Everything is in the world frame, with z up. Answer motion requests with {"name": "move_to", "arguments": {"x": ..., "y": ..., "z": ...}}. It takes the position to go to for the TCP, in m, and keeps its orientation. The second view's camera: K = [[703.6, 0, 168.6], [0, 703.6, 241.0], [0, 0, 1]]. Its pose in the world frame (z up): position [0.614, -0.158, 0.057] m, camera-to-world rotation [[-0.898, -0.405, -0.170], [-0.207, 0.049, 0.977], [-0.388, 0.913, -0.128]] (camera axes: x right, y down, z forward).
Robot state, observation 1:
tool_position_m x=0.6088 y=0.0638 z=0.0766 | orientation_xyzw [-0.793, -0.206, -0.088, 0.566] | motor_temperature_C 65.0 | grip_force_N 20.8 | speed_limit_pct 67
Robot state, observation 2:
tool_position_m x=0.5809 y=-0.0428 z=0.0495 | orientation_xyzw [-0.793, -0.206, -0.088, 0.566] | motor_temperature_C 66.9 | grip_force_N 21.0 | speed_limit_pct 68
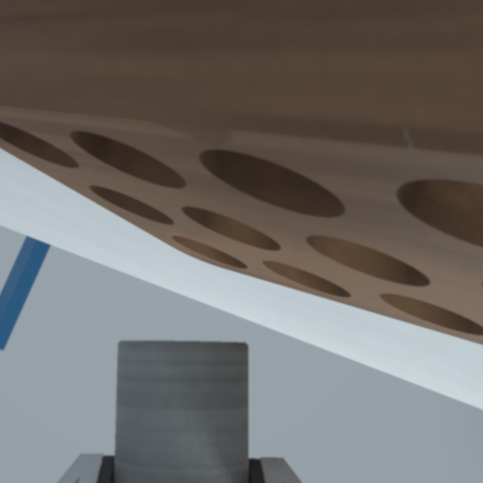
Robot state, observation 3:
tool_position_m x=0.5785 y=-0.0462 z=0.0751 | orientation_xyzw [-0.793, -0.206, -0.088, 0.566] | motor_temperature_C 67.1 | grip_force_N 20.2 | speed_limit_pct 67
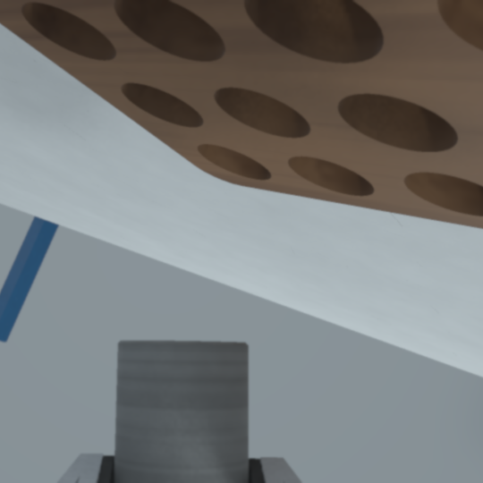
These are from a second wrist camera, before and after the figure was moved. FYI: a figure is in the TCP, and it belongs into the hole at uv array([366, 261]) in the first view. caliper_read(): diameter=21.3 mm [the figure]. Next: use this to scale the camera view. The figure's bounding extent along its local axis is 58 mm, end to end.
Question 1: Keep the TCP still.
{"name": "move_to", "arguments": {"x": 0.5785, "y": -0.0462, "z": 0.0751}}
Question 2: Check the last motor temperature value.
67.1 C
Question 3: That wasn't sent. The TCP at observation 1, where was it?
x=0.6088 y=0.0638 z=0.0766
